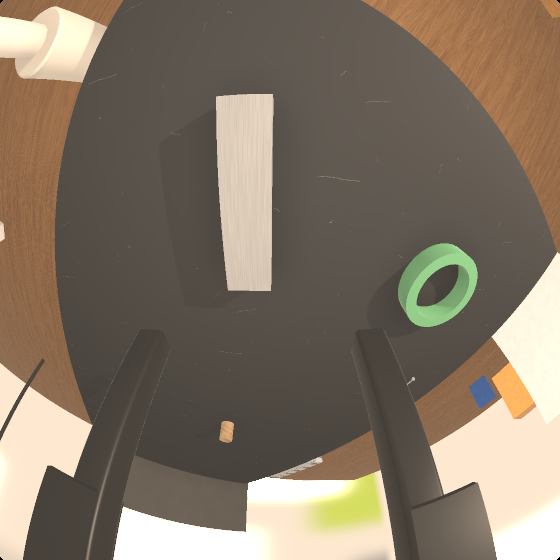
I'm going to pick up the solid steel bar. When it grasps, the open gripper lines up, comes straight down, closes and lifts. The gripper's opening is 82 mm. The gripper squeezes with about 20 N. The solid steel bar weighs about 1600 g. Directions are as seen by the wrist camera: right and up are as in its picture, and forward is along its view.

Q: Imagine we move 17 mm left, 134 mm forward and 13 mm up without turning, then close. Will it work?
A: No.

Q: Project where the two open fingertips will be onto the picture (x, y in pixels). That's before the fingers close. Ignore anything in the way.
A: (211, 294) and (295, 293)

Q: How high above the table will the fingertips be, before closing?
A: 23 mm
